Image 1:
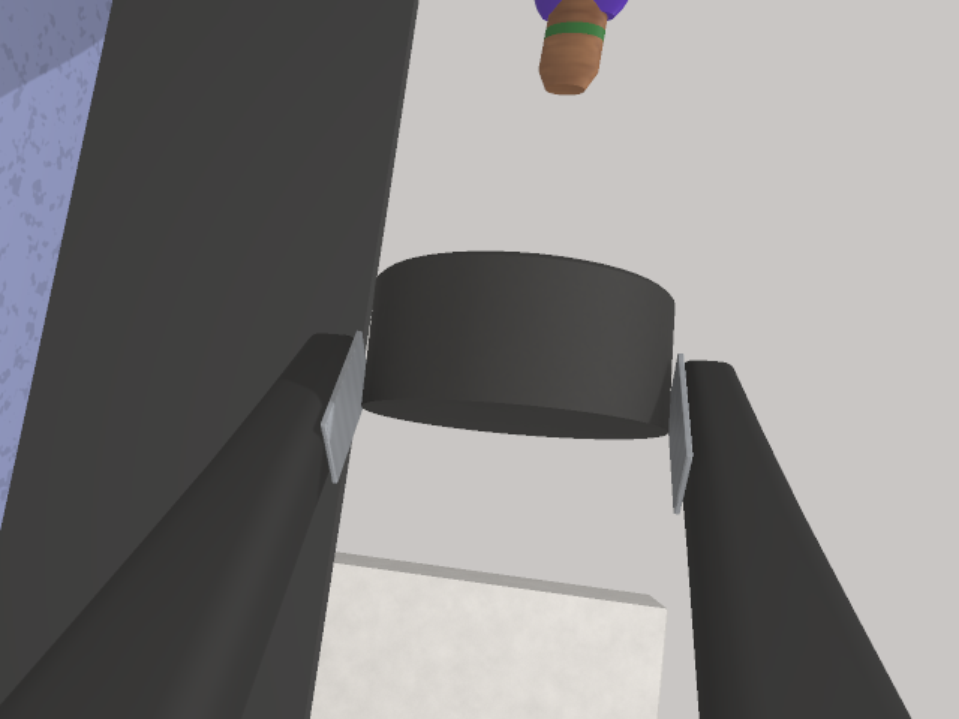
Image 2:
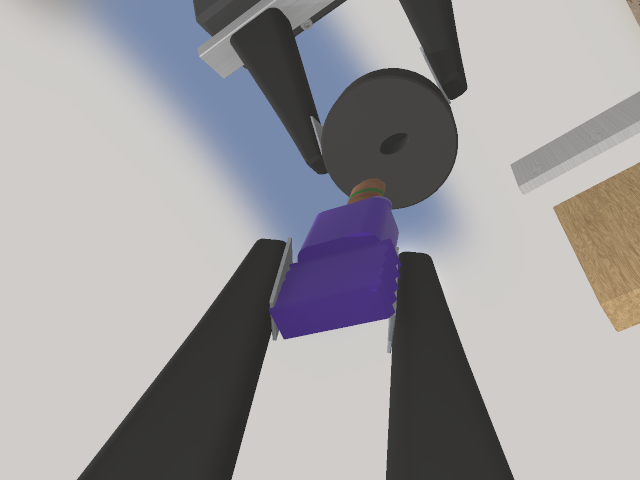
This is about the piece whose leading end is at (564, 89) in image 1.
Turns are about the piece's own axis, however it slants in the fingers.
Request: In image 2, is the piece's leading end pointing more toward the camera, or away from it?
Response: away

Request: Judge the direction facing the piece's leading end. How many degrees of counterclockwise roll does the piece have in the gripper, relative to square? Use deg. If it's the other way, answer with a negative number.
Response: -24.2
